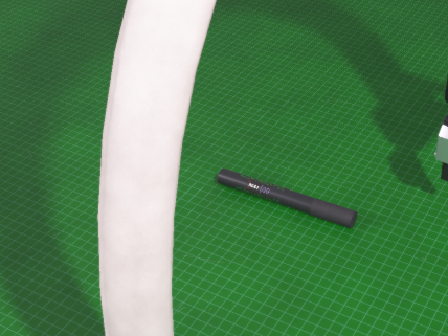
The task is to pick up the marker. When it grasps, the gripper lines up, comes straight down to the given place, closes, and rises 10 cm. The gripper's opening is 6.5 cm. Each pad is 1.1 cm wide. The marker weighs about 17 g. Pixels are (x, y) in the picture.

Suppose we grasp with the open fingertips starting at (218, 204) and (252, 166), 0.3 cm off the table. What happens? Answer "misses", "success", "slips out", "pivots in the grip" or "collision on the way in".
success
